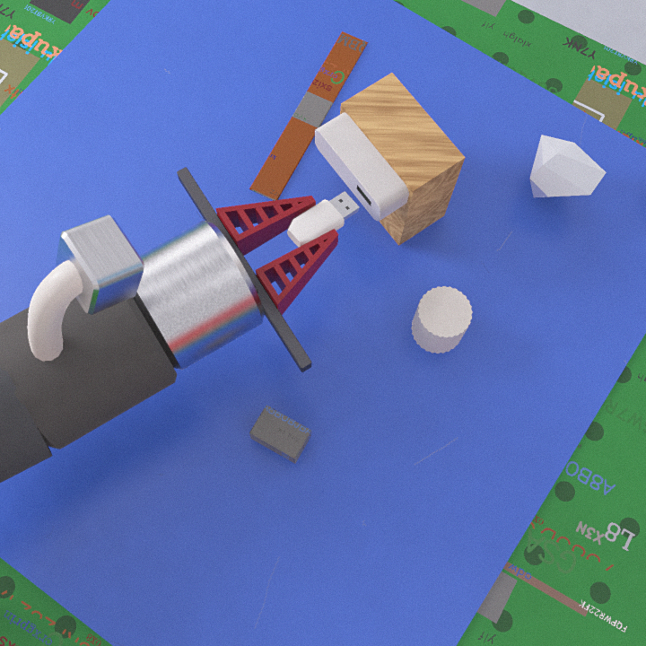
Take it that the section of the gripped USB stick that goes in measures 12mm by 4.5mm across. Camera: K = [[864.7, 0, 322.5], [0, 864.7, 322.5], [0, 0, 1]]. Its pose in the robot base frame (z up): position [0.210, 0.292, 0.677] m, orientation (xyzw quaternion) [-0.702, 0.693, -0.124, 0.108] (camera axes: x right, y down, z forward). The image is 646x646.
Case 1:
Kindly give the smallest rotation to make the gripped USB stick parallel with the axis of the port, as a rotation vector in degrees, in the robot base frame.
[-8, -6, -4]

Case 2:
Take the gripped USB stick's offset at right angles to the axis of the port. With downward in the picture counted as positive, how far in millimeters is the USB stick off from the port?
-0.9 mm

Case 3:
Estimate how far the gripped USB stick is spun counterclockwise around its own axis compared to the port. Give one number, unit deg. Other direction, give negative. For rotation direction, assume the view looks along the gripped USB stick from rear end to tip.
0

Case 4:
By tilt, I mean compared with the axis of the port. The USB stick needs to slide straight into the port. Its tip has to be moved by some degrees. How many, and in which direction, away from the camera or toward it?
11 degrees, toward the camera.

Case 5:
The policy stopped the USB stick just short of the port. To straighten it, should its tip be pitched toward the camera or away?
Its tip should be pitched toward the camera.

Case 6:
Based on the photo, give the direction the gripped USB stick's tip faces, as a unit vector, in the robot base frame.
[0.64, -0.75, -0.17]

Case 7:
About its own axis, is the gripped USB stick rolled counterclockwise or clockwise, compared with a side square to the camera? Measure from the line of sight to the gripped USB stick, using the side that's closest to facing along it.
Counterclockwise
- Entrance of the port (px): (363, 195)
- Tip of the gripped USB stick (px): (351, 201)
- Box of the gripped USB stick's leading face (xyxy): [343, 190, 359, 211]
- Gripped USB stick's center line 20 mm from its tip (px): (322, 220)
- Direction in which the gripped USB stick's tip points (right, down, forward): [0.75, -0.53, 0.39]

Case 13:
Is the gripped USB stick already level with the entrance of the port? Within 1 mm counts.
No
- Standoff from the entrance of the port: 7.2 mm
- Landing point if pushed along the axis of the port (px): (362, 194)
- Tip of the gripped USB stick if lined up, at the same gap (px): (352, 202)
